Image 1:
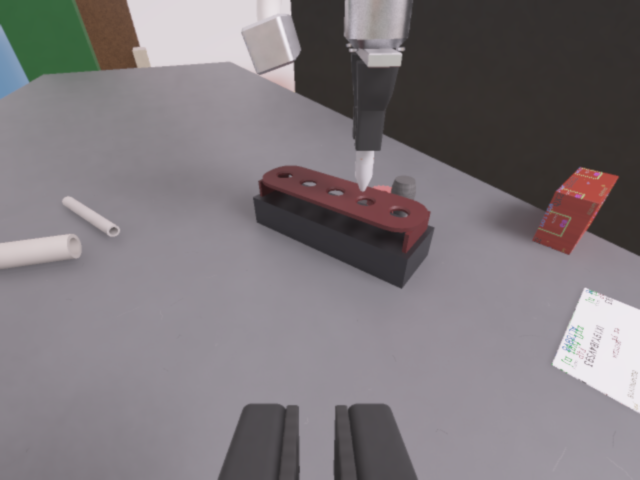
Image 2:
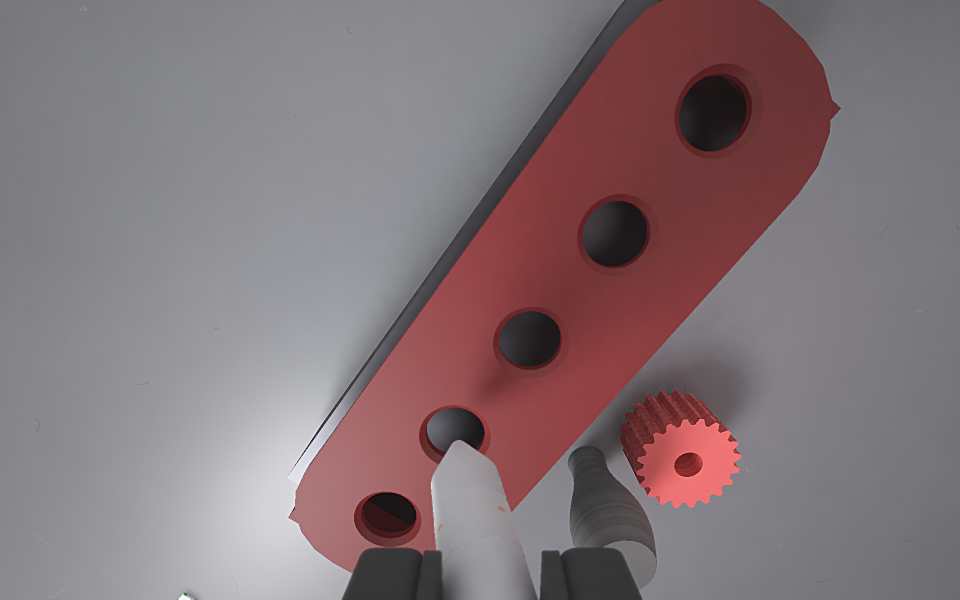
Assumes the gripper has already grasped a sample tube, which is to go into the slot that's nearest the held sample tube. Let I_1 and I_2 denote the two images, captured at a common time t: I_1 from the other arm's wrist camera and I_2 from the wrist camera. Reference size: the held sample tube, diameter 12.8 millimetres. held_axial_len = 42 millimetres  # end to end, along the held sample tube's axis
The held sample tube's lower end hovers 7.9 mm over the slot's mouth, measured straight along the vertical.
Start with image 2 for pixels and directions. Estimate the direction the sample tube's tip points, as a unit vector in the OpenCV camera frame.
[-0.17, -0.29, 0.94]
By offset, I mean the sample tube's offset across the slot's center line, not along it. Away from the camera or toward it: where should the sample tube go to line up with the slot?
Away from it
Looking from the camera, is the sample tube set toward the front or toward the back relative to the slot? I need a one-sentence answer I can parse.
It is set toward the front.
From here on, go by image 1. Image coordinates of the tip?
(362, 190)
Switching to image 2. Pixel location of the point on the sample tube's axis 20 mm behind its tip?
(472, 515)
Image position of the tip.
(458, 446)
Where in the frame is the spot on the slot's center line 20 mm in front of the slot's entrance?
(447, 497)
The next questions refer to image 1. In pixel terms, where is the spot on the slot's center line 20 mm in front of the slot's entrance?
(367, 176)
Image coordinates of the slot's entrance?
(365, 200)
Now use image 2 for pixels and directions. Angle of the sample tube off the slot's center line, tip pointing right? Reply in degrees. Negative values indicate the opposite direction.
-9.9
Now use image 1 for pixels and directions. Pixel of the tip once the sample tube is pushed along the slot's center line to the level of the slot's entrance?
(361, 199)
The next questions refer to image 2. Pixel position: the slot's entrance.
(454, 437)
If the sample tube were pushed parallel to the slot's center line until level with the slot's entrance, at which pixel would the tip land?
(460, 426)
